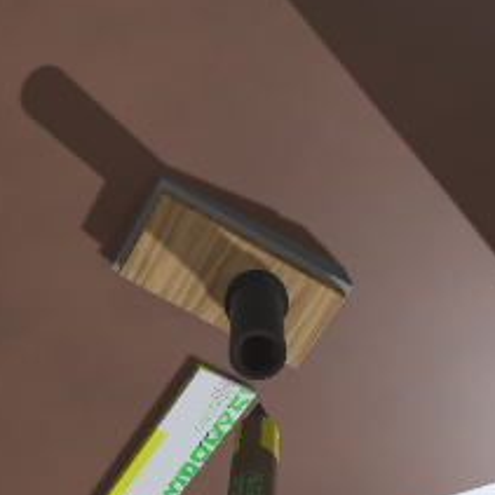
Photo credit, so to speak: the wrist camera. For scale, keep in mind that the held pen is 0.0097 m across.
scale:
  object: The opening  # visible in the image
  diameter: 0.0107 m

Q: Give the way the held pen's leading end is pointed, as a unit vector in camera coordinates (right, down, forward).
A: [0.07, -0.44, 0.89]

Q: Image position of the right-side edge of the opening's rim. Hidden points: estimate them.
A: (277, 354)

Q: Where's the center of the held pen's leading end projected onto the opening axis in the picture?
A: (259, 412)

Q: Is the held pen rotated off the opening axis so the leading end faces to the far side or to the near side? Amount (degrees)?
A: 0°

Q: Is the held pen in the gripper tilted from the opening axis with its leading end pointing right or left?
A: right

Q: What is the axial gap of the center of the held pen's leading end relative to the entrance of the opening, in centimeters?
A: 2.9 cm

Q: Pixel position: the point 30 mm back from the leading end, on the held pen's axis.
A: (253, 480)

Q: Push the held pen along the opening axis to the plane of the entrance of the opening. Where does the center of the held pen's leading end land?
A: (257, 347)

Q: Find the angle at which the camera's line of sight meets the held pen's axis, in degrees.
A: 30°

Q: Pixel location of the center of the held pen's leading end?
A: (259, 404)

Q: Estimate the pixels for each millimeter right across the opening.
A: 3.8

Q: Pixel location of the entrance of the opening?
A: (257, 354)

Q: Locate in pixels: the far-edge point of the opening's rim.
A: (258, 372)

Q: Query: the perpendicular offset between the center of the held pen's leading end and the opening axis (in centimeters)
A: 0.2 cm
